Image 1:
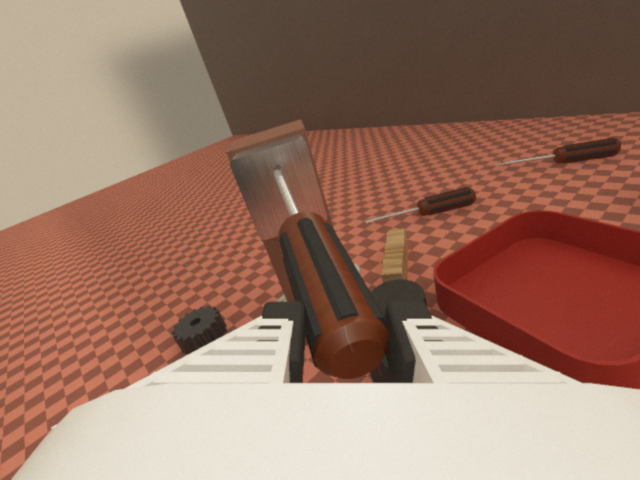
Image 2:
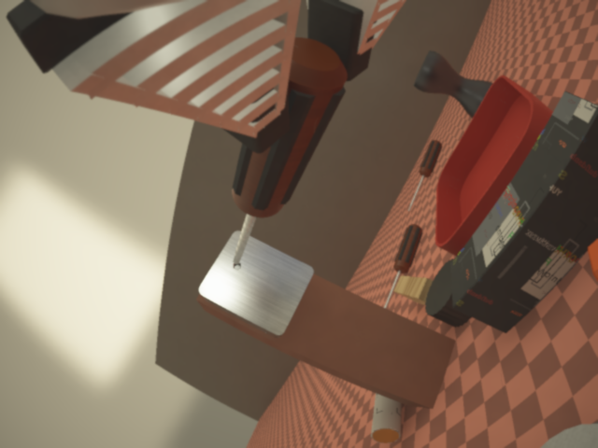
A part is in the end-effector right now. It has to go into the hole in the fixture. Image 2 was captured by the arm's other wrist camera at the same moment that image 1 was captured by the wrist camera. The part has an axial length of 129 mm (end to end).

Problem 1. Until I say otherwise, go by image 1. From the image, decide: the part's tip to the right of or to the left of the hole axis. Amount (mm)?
0.0 mm

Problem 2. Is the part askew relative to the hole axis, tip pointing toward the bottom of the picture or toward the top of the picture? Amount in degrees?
up, 5°

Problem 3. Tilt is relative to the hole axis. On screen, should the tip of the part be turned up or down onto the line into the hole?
down

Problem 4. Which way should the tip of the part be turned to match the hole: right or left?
Right

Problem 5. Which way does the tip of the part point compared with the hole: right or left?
Left

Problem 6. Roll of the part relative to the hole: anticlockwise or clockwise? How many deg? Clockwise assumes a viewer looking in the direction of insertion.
Unclear from this view: probably between 38° clockwise and 5° clockwise. A closer look or another angle would help.
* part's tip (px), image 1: (277, 172)
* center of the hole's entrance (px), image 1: (277, 168)
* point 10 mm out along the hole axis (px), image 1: (277, 173)
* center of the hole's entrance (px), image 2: (237, 265)
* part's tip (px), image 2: (236, 261)
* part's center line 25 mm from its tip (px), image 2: (242, 242)
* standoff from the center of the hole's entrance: 8.2 mm
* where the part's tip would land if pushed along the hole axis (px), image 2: (237, 265)
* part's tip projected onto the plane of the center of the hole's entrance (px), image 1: (277, 168)

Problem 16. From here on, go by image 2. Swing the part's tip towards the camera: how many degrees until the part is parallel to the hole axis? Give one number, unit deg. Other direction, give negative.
-1
